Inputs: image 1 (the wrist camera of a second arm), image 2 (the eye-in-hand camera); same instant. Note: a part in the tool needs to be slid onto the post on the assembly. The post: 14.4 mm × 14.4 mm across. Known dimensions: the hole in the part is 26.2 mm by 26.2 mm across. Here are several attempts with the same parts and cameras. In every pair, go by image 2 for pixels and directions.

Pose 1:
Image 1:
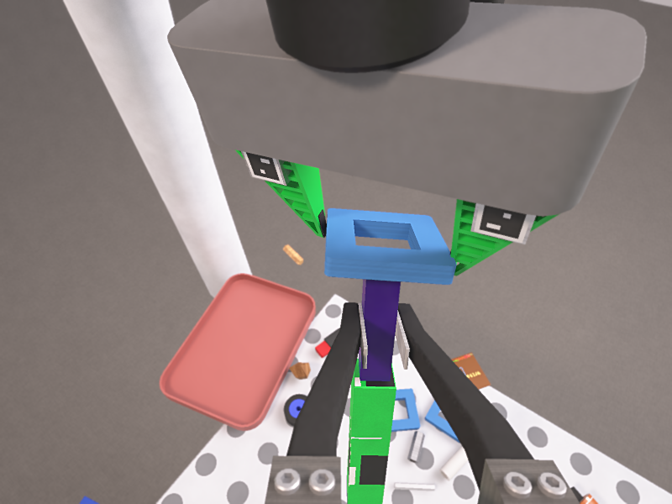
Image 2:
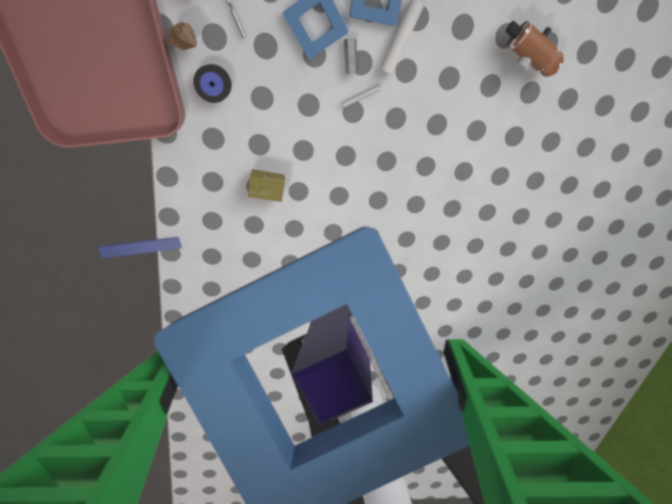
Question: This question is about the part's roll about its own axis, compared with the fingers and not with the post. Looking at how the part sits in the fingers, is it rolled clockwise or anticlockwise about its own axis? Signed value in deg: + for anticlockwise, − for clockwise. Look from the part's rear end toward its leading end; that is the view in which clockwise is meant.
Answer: +26
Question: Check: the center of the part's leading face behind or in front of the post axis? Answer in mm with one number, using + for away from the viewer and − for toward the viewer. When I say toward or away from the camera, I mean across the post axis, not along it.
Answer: -5.5
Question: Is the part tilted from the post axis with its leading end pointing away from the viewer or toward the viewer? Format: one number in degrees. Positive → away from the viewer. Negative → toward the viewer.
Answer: +2
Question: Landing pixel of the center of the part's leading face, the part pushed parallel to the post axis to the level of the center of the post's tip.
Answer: (320, 366)
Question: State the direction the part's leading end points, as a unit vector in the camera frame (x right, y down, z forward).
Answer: [0.00, -0.10, 1.00]
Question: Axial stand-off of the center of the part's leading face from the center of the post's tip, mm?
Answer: 2.4 mm

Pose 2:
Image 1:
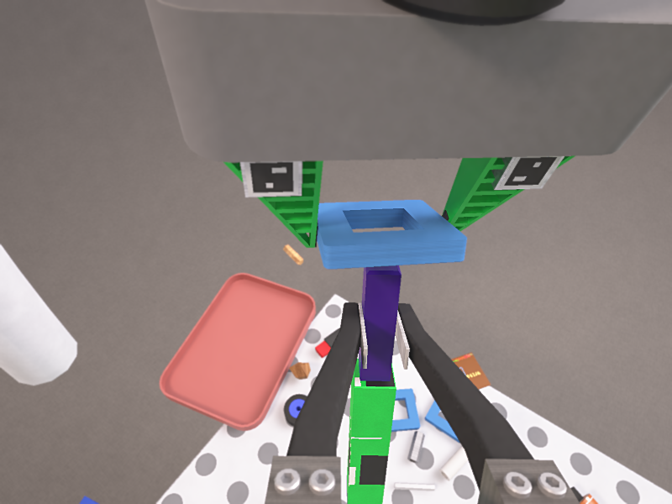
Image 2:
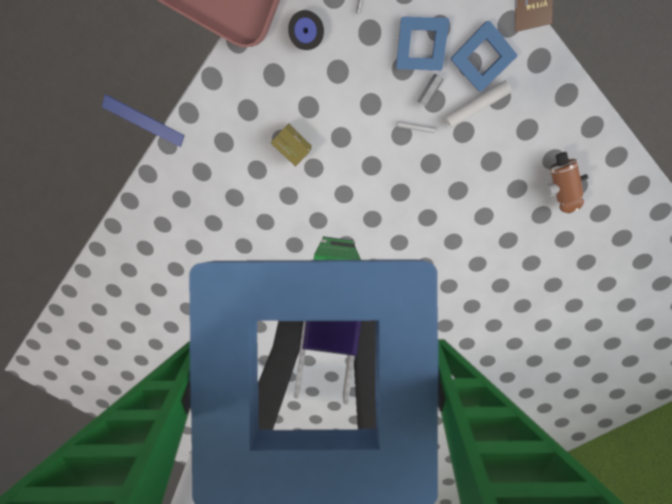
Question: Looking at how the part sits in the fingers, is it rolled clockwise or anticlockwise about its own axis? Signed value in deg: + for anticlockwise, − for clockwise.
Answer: 0
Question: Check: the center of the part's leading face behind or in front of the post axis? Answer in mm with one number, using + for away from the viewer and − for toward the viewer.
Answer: +5.6
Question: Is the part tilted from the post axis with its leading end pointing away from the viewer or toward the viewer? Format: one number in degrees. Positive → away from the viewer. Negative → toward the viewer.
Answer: +5
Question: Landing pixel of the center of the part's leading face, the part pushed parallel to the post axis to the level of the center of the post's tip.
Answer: (319, 347)
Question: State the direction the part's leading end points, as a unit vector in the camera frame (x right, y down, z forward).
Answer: [0.00, -0.02, 1.00]
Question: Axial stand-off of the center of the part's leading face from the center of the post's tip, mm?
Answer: 14.0 mm

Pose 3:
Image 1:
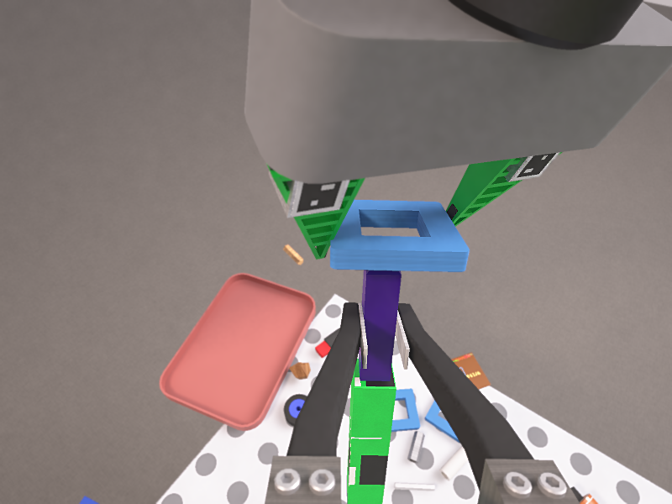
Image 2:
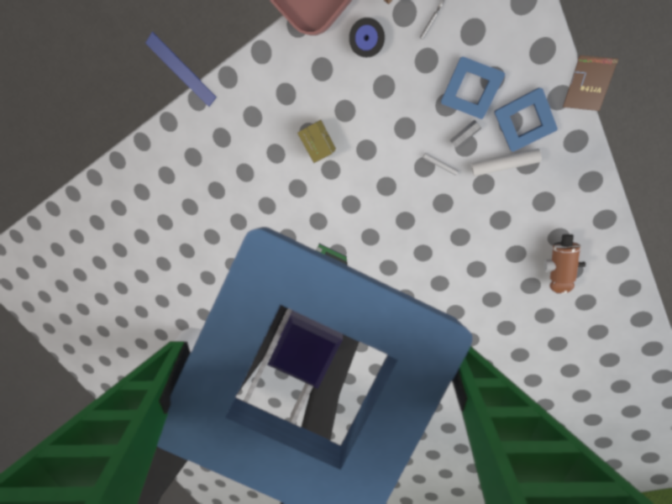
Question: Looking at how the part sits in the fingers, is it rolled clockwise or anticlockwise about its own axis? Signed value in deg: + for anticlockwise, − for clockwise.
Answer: -26
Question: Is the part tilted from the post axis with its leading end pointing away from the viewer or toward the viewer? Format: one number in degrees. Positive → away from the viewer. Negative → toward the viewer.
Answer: 0
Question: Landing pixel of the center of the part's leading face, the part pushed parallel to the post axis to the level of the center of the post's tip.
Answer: (316, 354)
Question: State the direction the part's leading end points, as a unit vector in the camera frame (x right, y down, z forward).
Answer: [0.00, -0.10, 1.00]
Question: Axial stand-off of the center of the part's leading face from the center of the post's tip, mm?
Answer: 10.1 mm
